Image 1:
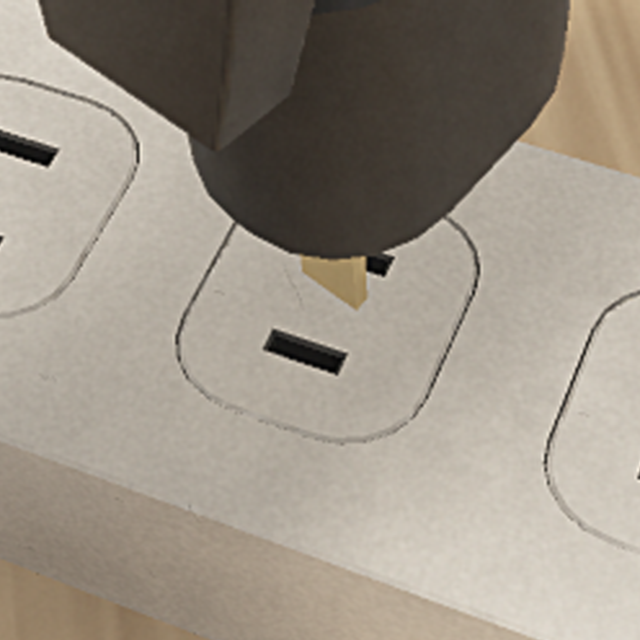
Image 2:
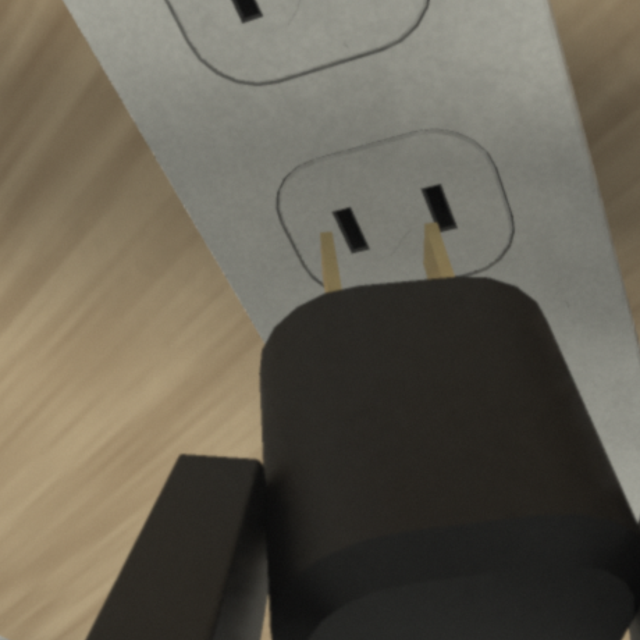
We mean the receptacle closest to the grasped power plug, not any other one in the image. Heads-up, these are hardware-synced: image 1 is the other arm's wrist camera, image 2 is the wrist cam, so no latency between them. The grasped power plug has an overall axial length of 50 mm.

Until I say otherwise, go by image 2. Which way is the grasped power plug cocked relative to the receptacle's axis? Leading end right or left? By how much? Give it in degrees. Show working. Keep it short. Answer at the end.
Leading end at (378, 246)
30 mm back along its center line: (422, 435)
If it were straight, that would be at (353, 439)
The difference has a component of 68.2 px right
At about 10.55 px/mm, that's 68.2 / 10.55 = 6.5 mm
Its rear end leans asin(6.5 / 30) = 13° that way, so its leading end points left
=> Left, 13 degrees

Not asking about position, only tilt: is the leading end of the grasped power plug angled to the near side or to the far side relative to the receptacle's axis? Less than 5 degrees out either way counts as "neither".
neither

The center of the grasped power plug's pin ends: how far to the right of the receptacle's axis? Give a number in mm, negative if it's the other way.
-1.7

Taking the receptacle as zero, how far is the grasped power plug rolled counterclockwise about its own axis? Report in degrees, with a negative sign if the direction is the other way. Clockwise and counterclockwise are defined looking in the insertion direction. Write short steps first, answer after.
Across its leading end, its midline runs from (320, 251) to (435, 241)
Matched to the receptacle, that would run from (324, 266) to (432, 225)
So it's rolled about 20° clockwise
=> -20

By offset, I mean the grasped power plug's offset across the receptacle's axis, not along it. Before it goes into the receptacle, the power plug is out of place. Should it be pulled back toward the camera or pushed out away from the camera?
Pushed out

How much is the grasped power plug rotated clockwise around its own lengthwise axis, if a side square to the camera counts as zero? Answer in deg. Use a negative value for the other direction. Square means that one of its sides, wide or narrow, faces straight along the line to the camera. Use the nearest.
10
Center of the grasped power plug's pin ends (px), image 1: (381, 237)
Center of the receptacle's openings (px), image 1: (329, 302)
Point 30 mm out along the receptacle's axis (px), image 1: (360, 55)
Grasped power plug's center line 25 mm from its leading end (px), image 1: (373, 54)
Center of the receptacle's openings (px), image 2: (394, 219)
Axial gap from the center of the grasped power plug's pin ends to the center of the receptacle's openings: 10.8 mm
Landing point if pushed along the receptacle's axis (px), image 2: (384, 196)
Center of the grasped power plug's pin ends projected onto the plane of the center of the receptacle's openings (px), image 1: (369, 316)

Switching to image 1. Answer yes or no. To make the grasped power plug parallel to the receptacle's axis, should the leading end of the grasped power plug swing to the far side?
No

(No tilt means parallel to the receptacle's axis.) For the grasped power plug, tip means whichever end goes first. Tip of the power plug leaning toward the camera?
No
